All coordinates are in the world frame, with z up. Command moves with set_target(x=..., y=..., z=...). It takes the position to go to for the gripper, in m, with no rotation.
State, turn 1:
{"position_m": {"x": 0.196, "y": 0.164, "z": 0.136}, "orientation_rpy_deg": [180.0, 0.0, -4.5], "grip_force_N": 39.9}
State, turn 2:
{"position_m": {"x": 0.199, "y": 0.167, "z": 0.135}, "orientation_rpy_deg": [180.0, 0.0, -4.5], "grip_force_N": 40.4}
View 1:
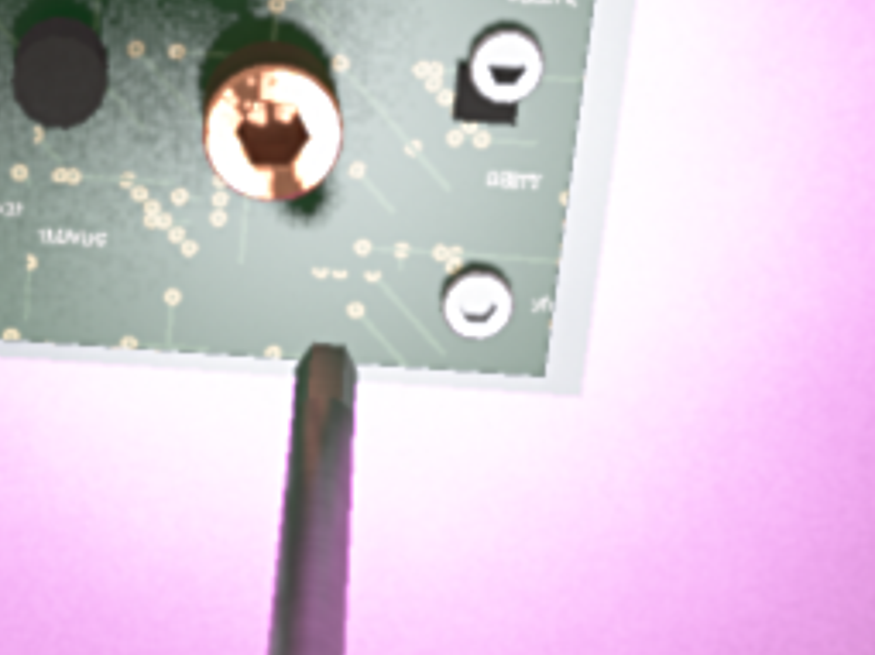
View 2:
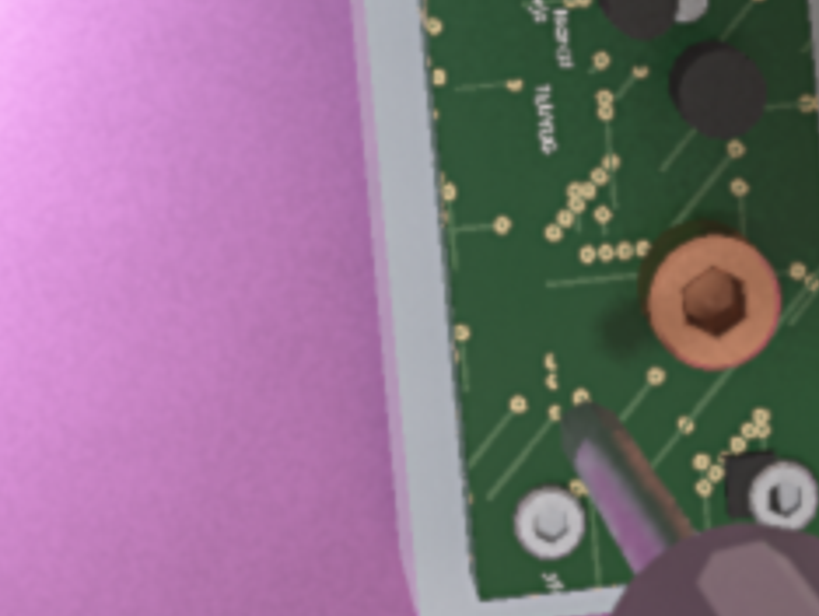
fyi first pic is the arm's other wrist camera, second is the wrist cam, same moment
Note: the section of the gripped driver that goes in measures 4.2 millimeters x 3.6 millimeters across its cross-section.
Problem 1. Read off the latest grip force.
40.4 N
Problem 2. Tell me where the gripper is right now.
{"x": 0.199, "y": 0.167, "z": 0.135}
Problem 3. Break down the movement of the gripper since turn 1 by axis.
{"x": 0.003, "y": 0.003, "z": -0.001}
